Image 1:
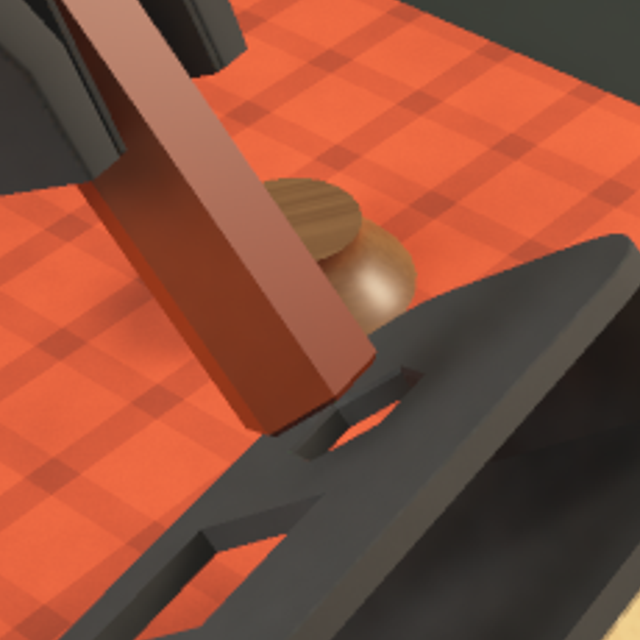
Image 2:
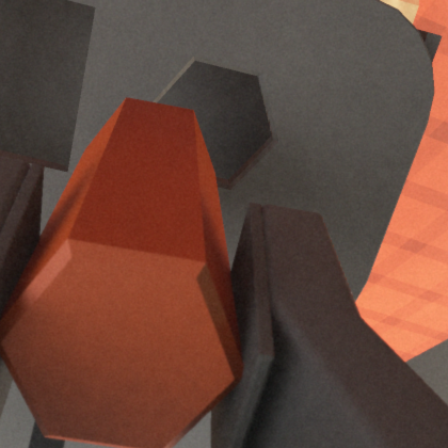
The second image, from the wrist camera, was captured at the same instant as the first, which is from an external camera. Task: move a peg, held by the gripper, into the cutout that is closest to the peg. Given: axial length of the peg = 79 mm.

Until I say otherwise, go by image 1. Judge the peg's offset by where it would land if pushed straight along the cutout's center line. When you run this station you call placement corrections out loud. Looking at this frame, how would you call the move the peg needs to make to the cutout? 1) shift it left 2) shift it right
2

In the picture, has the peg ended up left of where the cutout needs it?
Yes

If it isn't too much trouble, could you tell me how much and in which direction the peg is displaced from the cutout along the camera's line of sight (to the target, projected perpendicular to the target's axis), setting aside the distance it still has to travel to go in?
13 mm toward the camera

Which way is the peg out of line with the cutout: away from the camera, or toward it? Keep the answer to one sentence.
It is out of line toward the camera.
